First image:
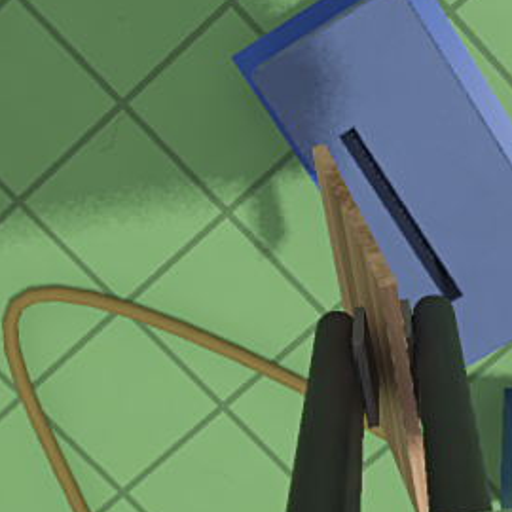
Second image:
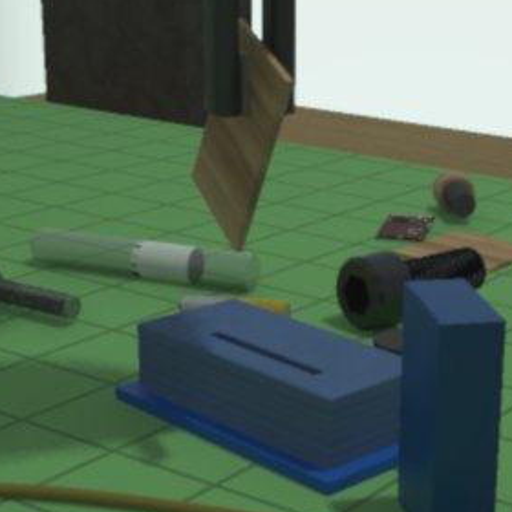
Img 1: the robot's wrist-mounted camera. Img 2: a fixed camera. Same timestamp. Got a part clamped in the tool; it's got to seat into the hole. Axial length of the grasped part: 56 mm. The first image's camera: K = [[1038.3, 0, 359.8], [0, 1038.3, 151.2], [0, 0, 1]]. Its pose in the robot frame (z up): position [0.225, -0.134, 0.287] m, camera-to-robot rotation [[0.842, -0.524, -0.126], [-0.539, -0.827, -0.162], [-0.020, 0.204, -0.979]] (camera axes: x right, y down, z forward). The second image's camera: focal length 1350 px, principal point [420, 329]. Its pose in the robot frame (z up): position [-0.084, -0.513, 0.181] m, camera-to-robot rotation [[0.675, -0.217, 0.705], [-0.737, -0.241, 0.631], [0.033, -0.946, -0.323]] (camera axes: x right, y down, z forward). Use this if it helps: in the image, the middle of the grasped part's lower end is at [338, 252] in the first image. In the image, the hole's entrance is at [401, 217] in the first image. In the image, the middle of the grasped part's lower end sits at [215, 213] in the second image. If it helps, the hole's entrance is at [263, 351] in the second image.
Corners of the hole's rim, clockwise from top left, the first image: [338, 136], [353, 127], [463, 295], [448, 304]
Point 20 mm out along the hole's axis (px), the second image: [263, 293]
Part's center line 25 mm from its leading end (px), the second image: [236, 142]
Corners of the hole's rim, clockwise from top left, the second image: [206, 333], [217, 330], [324, 371], [314, 374]
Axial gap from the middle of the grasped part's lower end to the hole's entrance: 46 mm
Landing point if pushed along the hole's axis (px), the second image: [217, 349]
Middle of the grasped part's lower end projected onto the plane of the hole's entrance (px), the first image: [345, 198]
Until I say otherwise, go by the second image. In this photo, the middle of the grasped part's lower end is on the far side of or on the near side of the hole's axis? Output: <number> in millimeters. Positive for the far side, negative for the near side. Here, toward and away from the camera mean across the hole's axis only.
3
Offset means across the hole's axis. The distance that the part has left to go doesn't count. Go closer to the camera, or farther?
Closer.
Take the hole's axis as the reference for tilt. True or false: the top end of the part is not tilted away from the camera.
True
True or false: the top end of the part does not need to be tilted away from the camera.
False
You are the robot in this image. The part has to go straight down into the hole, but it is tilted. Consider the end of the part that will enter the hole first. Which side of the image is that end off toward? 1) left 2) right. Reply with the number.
1
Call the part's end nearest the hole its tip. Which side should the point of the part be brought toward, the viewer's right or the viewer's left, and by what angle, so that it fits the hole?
The viewer's right, 16°
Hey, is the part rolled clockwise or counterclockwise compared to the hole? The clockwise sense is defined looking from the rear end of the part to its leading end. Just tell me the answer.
Clockwise
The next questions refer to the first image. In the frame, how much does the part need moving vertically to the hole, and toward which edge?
5 mm, toward the bottom edge
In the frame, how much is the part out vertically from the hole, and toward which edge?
5 mm, toward the top edge
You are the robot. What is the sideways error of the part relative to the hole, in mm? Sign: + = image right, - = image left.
-15 mm
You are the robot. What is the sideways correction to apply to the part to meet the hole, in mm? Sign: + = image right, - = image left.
+15 mm
